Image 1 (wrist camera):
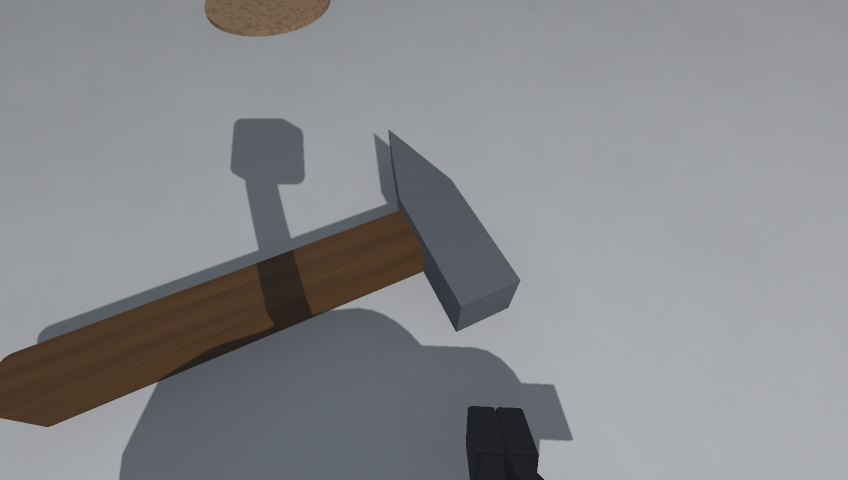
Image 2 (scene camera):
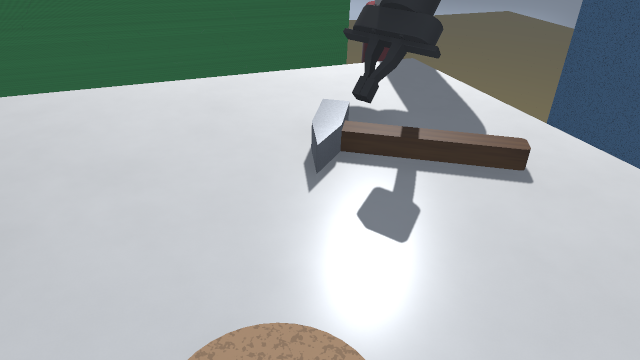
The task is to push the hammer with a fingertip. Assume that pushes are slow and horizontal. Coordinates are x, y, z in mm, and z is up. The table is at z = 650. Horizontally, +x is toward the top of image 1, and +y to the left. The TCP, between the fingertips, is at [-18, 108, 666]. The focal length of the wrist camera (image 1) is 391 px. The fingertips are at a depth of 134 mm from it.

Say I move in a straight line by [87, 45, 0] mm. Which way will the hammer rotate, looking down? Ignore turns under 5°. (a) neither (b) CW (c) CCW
b

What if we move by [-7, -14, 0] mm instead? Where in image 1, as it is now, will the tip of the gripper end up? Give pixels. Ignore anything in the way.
[537, 449]

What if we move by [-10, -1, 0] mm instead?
[500, 460]
